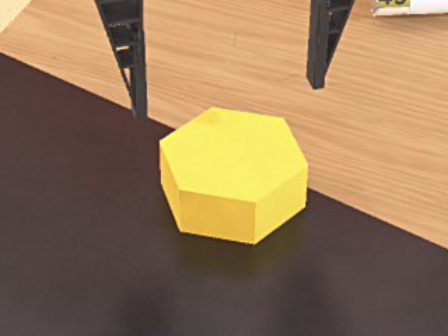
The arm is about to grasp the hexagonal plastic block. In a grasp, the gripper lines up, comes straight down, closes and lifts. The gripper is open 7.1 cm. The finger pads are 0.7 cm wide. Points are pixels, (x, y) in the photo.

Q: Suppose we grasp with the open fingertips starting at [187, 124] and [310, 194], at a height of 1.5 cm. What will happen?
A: It's held firmly, and lifts cleanly.
